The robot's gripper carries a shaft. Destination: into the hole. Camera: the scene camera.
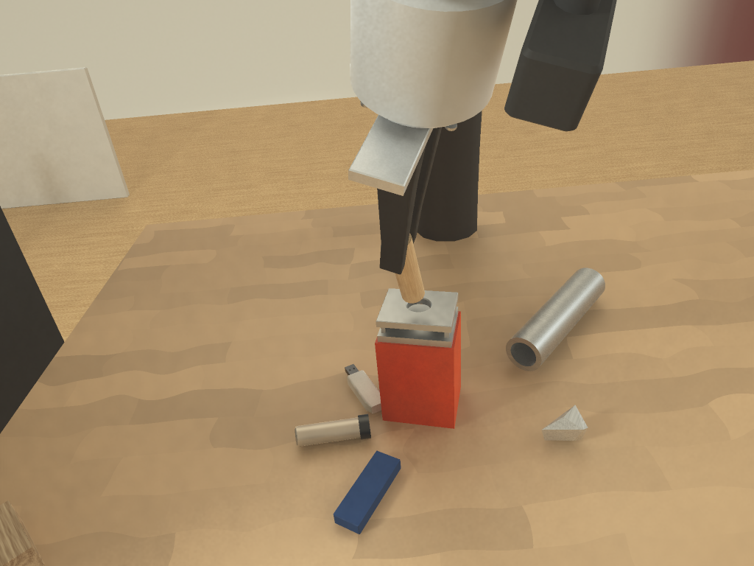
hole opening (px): [418, 304]
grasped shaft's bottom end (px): [413, 293]
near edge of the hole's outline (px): [419, 311]
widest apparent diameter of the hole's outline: 24 px
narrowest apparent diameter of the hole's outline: 13 px
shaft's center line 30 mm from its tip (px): [405, 264]
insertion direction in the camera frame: [0.08, 0.85, 0.53]
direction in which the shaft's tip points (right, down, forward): [0.21, 0.62, 0.76]
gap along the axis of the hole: 13.9 mm
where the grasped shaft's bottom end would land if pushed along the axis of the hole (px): [414, 311]
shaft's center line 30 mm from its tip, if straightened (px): [411, 253]
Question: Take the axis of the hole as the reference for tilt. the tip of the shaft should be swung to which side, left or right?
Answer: left
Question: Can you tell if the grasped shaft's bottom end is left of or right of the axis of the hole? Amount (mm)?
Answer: left, 3.3 mm
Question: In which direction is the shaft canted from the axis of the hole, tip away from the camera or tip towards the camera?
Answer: away
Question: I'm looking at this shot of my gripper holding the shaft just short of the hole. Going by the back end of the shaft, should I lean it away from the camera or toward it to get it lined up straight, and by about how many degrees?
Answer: Away from the camera, 19.0°
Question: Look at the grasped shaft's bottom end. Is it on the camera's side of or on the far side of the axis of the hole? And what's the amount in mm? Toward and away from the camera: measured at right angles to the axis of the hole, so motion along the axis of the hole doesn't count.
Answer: camera's side, 7.7 mm
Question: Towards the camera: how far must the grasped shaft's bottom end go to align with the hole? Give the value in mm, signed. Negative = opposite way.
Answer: -7.7
